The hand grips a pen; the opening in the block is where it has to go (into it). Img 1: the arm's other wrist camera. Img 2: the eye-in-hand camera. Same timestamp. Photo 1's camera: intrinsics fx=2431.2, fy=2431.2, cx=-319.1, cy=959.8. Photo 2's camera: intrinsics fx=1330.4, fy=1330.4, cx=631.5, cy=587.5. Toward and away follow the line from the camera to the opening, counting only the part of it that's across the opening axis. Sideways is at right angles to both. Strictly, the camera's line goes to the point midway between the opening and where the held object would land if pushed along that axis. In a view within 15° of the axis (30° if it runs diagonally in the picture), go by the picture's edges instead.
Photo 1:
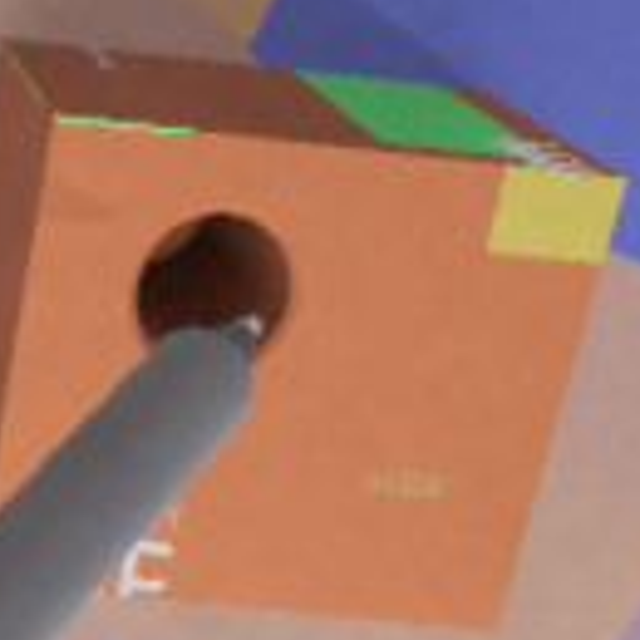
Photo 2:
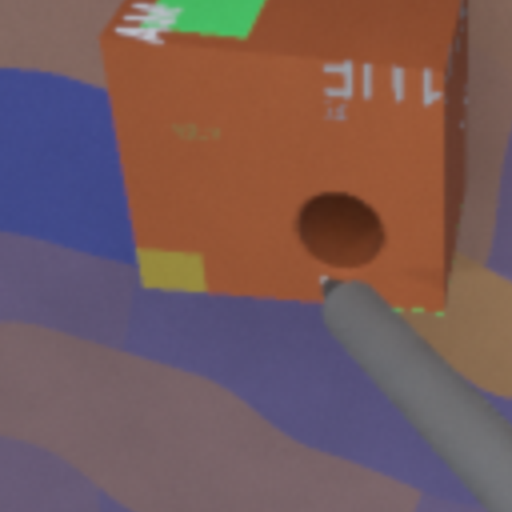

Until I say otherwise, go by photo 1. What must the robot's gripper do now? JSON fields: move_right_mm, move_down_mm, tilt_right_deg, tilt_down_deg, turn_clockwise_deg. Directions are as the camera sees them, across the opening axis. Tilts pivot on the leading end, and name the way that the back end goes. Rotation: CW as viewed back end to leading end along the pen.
{"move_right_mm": -0.8, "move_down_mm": 0.7, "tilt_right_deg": 29, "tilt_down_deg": -8, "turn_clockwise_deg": 0}
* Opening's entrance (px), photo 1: (214, 293)
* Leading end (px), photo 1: (253, 322)
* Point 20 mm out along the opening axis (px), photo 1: (260, 354)
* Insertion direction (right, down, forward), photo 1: [0.00, -0.49, 0.87]
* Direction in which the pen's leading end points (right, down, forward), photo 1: [0.49, -0.54, 0.68]
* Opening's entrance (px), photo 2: (340, 234)
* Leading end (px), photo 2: (323, 279)
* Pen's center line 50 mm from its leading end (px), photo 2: (445, 409)
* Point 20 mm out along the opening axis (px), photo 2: (320, 300)
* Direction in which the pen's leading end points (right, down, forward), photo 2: [-0.49, -0.51, 0.71]
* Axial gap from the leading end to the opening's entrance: 12.8 mm
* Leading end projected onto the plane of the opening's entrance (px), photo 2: (335, 238)
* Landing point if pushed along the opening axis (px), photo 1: (224, 285)
